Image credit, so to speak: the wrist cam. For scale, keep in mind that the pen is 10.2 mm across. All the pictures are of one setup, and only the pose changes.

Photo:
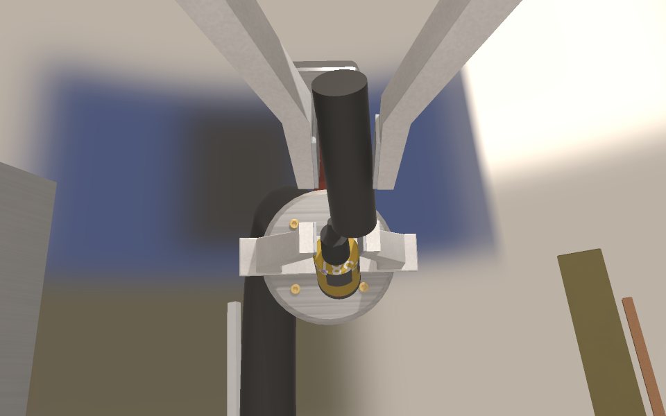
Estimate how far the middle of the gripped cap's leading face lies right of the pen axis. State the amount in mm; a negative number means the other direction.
6.7
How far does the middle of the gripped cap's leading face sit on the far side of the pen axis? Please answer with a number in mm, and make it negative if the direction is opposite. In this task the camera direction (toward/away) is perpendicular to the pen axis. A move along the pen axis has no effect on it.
-3.6
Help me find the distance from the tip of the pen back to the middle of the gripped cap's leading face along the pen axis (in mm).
4.5 mm

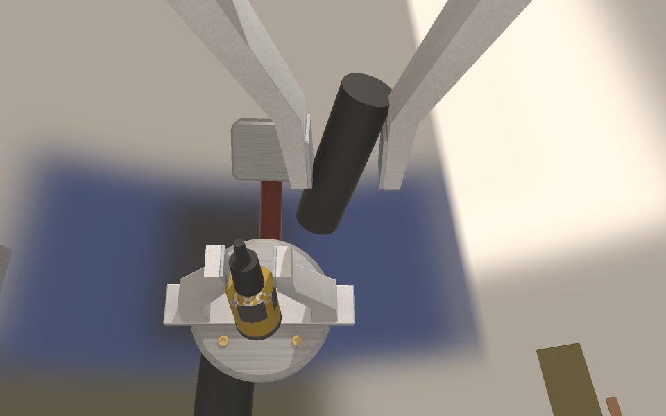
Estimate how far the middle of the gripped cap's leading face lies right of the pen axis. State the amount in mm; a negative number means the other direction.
24.5
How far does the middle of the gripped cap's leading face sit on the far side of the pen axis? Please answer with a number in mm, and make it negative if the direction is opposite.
2.3
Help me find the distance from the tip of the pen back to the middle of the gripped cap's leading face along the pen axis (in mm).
2.9 mm

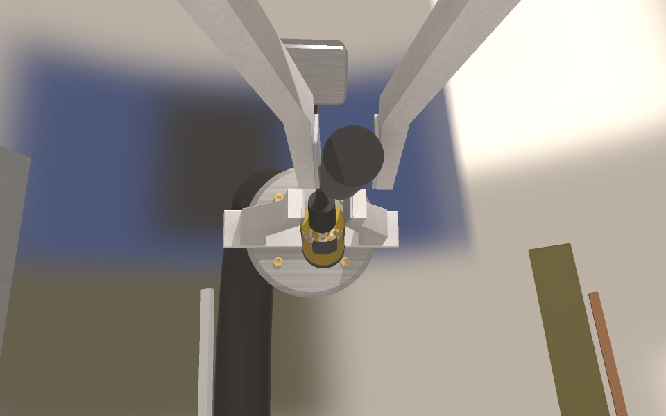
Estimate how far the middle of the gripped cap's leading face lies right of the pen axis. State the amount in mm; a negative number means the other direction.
6.1
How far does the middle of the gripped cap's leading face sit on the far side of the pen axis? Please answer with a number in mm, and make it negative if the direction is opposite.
0.5
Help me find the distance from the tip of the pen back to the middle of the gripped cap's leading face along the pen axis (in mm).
4.8 mm

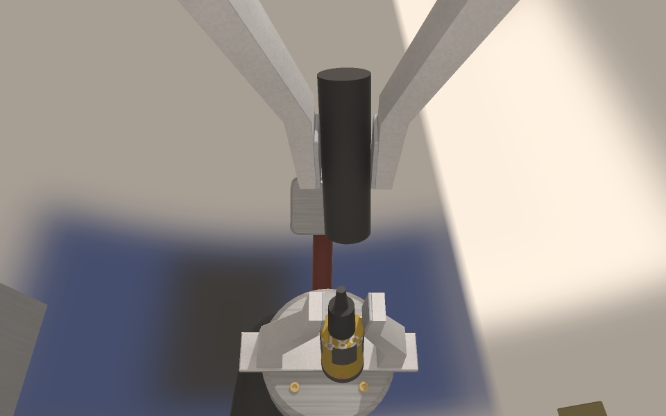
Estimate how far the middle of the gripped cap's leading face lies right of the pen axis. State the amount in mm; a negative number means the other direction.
2.3
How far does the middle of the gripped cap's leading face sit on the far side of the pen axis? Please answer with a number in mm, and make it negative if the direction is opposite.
-0.4
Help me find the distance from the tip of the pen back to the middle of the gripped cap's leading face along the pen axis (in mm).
28.1 mm

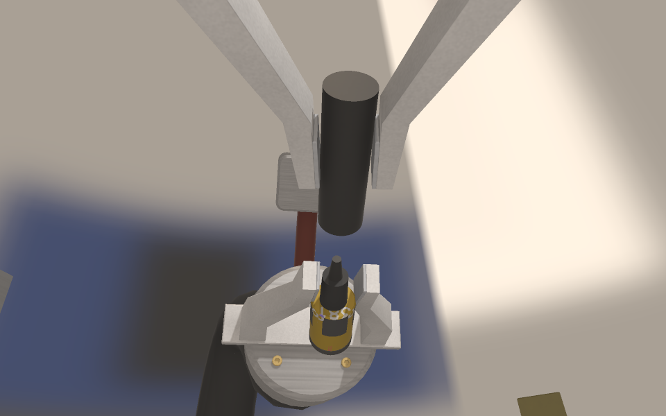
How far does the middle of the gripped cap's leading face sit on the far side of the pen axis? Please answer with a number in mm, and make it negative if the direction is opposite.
-0.3
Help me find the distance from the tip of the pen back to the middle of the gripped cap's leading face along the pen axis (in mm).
19.3 mm

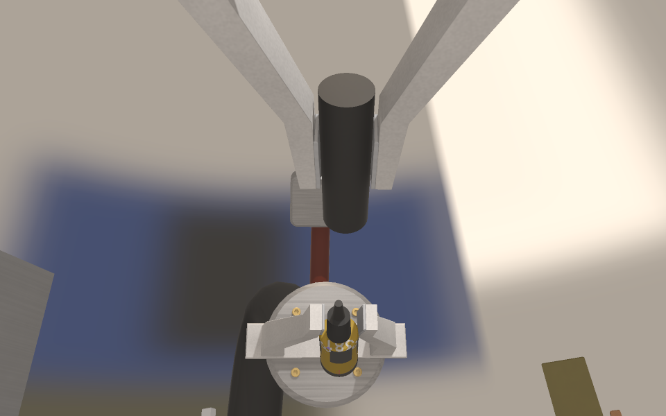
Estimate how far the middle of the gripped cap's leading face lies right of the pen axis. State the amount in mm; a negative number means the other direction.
2.3
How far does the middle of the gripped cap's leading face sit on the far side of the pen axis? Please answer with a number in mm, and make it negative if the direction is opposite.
0.8
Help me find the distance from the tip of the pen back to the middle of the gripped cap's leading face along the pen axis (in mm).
50.4 mm

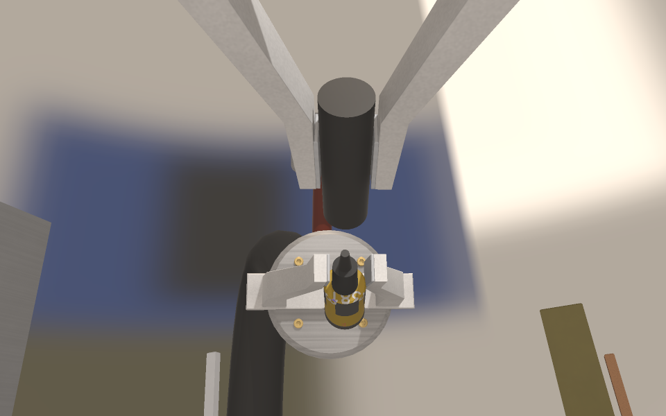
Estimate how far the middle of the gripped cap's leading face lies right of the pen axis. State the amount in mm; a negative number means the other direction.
0.0
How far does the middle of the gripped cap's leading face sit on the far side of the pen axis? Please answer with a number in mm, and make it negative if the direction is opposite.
0.0
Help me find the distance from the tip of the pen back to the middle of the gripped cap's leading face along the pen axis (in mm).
25.6 mm

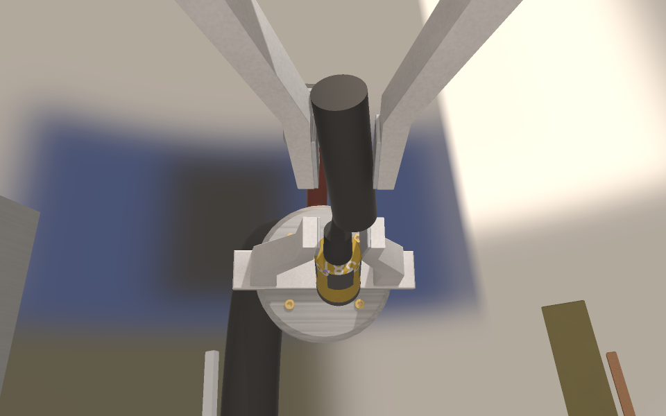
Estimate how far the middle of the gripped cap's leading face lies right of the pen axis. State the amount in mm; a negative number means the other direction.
5.4
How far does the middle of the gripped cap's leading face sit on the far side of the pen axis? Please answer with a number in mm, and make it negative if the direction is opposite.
-0.7
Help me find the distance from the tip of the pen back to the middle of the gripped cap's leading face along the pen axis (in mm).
1.0 mm
